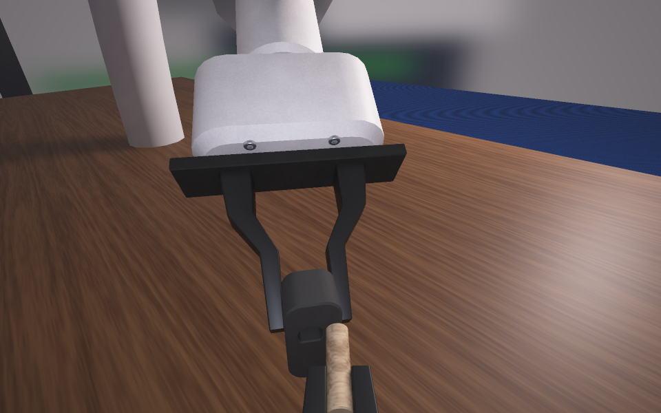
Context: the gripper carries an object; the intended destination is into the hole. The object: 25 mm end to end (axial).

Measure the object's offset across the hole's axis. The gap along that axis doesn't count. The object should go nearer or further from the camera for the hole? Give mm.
Further, 1.3 mm.
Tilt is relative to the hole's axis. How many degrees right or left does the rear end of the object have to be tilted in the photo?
9.2° right.
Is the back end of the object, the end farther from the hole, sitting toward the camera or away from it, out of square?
Away from it
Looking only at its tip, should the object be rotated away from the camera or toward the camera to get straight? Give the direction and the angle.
Away from the camera, 3.6°
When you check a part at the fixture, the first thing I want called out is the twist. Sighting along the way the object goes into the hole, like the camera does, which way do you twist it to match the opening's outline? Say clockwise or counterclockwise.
counterclockwise
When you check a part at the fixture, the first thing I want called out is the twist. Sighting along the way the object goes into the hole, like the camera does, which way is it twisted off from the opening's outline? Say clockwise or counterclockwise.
clockwise
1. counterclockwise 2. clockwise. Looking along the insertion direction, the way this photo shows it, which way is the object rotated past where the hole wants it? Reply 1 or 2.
2
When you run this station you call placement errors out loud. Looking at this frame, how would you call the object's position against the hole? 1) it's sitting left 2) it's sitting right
2
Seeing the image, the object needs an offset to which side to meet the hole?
The left
